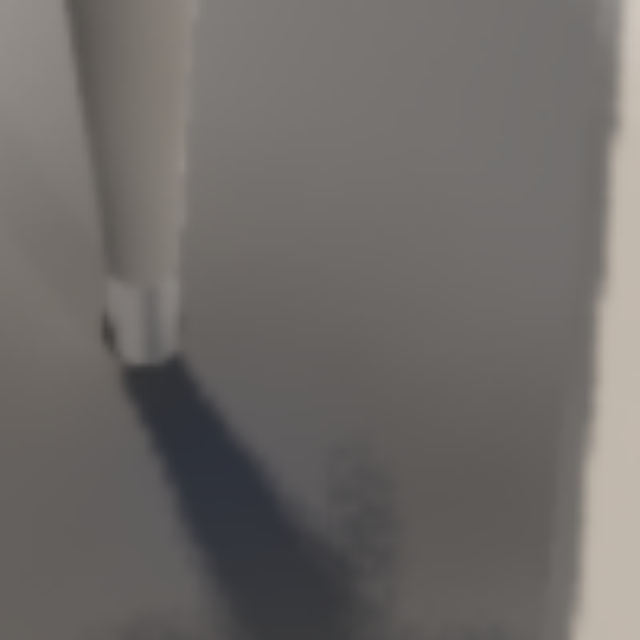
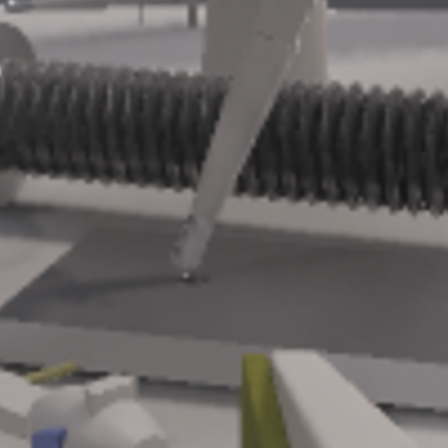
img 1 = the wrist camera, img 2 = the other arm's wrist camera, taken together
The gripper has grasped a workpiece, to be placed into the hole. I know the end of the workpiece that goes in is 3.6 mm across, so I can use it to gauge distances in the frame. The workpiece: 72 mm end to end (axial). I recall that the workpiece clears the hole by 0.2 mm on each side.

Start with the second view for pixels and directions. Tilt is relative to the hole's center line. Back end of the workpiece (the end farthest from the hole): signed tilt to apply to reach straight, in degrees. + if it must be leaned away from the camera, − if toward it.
-3°

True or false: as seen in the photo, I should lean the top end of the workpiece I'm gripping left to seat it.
True

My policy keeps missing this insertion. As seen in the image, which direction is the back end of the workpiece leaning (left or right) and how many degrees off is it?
Right, 21 degrees

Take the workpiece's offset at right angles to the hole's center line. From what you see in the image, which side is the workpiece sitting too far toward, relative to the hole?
The left
